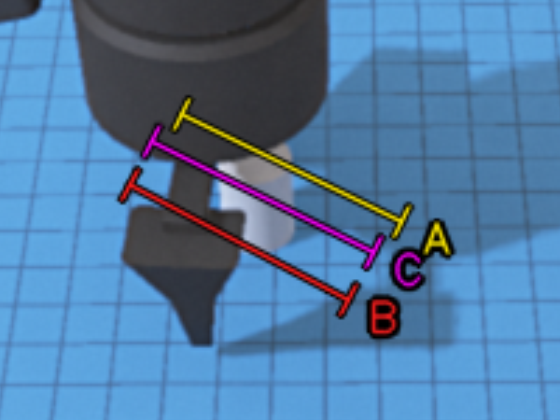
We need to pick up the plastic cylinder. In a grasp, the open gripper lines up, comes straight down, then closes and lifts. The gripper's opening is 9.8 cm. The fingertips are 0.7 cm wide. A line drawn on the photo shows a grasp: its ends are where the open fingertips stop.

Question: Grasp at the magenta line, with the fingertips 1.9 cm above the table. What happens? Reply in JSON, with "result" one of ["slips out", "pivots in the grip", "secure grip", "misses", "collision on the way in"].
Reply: {"result": "secure grip"}
